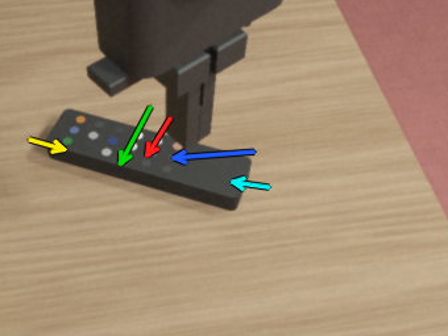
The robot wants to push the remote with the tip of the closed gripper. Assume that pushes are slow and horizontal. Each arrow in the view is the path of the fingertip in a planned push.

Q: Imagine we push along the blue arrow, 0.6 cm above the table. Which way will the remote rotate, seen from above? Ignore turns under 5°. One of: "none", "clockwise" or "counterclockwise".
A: clockwise
